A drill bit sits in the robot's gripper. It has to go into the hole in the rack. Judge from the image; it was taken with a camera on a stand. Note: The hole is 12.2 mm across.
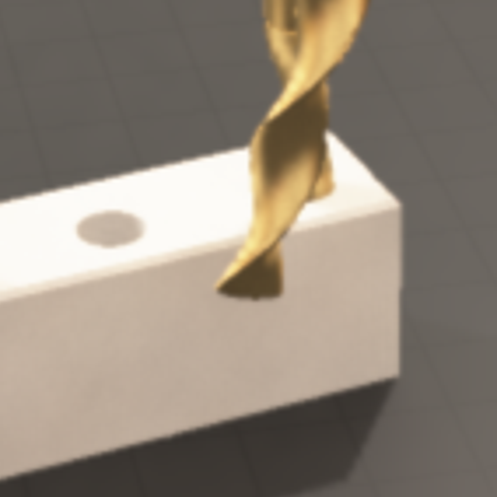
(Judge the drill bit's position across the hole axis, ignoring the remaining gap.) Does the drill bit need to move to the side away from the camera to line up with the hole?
Yes
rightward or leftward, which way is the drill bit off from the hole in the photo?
rightward
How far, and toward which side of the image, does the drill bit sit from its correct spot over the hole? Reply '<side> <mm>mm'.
right 22.2mm
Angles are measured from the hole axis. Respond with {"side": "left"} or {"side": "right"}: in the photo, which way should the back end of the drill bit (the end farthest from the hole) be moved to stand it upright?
{"side": "left"}
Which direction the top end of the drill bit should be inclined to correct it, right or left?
It should be inclined to the left.
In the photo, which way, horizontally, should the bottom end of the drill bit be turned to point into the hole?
Right
